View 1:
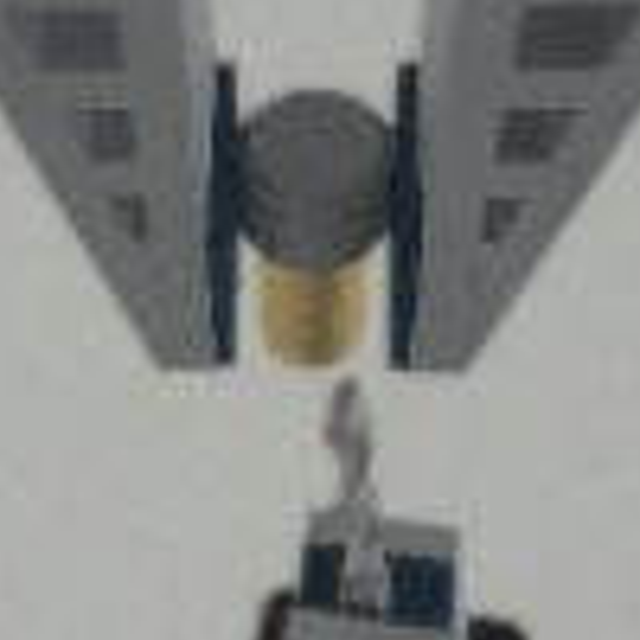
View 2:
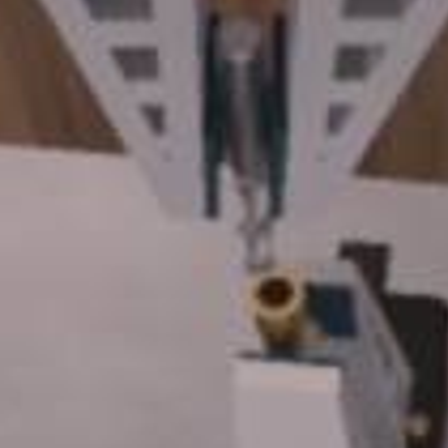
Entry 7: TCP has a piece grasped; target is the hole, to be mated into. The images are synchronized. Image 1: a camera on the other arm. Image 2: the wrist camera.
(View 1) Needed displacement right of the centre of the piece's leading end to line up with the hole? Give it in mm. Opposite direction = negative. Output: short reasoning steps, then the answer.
Leading end at (343, 397), hole at (311, 325)
Gap along the axis ≈ 12.7 mm
Pushed straight in, it lands at (347, 319)
Its miss has a component of 35.2 px right
Scale that way ≈ 12.48 px/mm
Offset = 35.2 / 12.48 = 2.8 mm
Answer: -2.8
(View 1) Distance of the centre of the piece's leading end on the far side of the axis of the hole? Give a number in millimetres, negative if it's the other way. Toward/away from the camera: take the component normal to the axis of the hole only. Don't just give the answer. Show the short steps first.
View 1: leading end at (343, 397), hole at (311, 325)
View 2: leading end at (256, 267), hole at (275, 292)
Let g be the gap along the axis, d the offset away from view 1's camera, and s the offset to the right in view 1
s ≈ 2.8 mm
In view 1 it looks 6.2 mm out along the axis: 0.53 g - 0.85 d + 0.02 s = 6.2
In view 2 it looks 4.1 mm out along the axis: 0.49 g + 0.29 d - 0.82 s = 4.1
Solving: g = 12.7 mm, d = 0.7 mm
Answer: 0.7
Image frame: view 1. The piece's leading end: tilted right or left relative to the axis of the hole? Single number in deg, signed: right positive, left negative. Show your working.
Leading end at (343, 397)
30 mm back along its center line: (362, 574)
If it were straight, that would be at (336, 544)
The difference has a component of 27.3 px right
At about 10.02 px/mm, that's 27.3 / 10.02 = 2.7 mm
Its back end leans asin(2.7 / 30) = 5° that way, so its leading end points left
Answer: -5
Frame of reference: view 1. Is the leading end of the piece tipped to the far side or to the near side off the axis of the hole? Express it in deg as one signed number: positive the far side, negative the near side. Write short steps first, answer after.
Leading end at (343, 397)
30 mm back along its center line: (362, 574)
If it were straight, that would be at (336, 544)
The difference has a component of 30.5 px to the near side
At about 9.04 px/mm, that's 30.5 / 9.04 = 3.4 mm
Its back end leans asin(3.4 / 30) = 7° that way, so its leading end points to the far side
Answer: 7
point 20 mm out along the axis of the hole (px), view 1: (309, 442)
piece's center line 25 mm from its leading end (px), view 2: (250, 183)
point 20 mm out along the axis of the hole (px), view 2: (257, 222)
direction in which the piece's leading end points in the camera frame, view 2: [0.14, 0.40, 0.91]
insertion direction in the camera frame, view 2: [0.23, 0.49, 0.84]
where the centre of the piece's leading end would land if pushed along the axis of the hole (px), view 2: (268, 309)
